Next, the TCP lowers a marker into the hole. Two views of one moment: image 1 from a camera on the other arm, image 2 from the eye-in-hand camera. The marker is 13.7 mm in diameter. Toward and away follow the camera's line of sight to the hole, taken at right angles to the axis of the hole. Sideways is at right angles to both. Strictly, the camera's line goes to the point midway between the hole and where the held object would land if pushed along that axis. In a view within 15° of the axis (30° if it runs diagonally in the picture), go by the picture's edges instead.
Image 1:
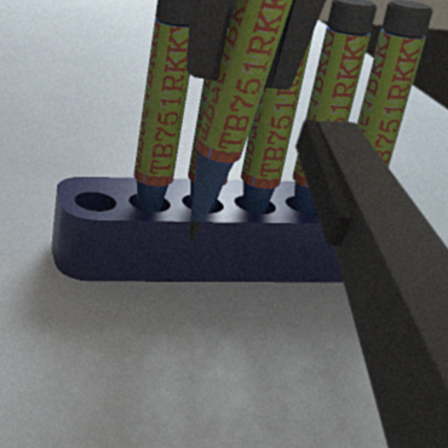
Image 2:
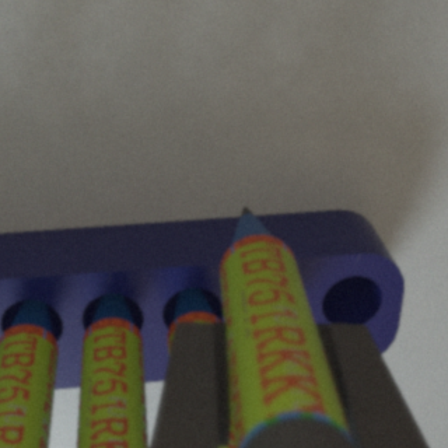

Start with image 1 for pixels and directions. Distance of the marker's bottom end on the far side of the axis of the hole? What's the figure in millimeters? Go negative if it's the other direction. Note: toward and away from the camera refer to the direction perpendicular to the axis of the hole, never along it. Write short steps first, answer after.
Image 1: leading end at [190, 239], hole at [95, 201]
Image 2: leading end at [245, 209], hole at [352, 302]
Let g be the gap along the axis, d the offset away from image 1's camera, and s the offset to the right in image 1
s ≈ 32.7 mm
In image 1 it looks -8.3 mm out along the axis: 0.89 g + 0.45 d - 0.03 s = -8.3
In image 2 it looks -11.7 mm across the axis (right is positive): -0.68 d - 0.73 s = -11.7
Solving: g = 0.8 mm, d = -17.9 mm
Final answer: -17.9
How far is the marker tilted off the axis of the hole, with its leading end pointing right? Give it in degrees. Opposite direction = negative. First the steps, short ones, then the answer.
Leading end at [190, 239]
50 mm back along its center line: [234, 97]
If it were straight, that would be at [217, 90]
The difference has a component of 17.4 px right
At about 3.54 px/mm, that's 17.4 / 3.54 = 4.9 mm
Its rear end leans asin(4.9 / 50) = 6° that way, so its leading end points left
Final answer: -6
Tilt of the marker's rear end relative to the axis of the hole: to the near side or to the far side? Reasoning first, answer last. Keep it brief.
If it were straight, the marker would be seen about 61° from end-on
It's seen about 58° from end-on
Its rear end leans 61 - 58 = 3° to the near side, so its leading end points to the far side
Final answer: Near side
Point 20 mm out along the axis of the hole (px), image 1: [101, 148]
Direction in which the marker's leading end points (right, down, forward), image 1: [-0.16, 0.87, 0.47]
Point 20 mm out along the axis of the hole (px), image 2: [375, 350]
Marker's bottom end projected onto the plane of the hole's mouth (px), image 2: [245, 207]
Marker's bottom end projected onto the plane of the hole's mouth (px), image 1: [190, 242]
